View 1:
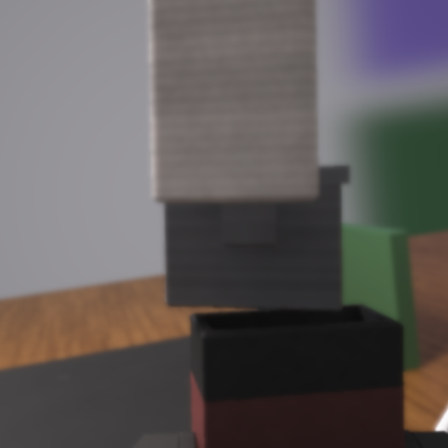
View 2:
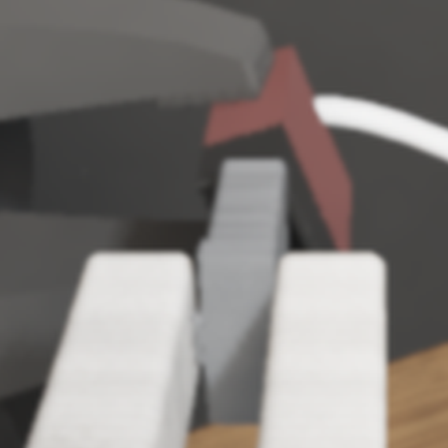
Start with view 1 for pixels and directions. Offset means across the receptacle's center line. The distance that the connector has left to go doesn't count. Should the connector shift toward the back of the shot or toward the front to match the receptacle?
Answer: Toward the back
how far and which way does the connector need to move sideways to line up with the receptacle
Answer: 4 mm right
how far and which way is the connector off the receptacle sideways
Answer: 4 mm left
